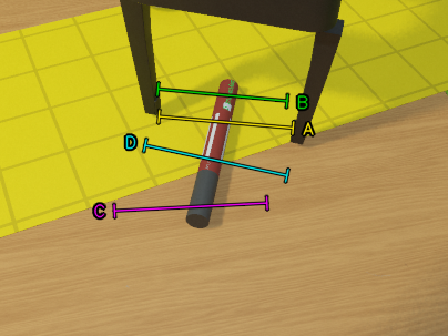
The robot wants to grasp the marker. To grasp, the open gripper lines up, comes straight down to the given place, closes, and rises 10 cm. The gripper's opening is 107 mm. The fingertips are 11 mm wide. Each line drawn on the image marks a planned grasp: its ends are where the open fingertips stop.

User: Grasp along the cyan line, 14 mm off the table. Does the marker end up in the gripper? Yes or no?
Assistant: No
